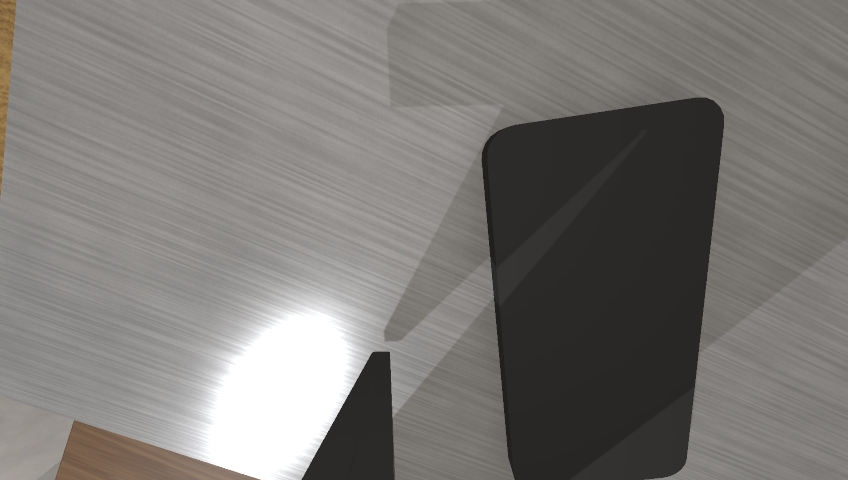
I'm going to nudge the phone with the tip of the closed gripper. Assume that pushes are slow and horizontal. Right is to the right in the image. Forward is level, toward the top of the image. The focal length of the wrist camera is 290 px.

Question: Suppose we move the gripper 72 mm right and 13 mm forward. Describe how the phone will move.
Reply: It slides along with almost no turn.

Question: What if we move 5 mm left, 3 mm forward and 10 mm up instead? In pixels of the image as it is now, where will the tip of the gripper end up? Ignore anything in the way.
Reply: (365, 364)

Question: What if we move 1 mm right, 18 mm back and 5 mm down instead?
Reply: (386, 382)
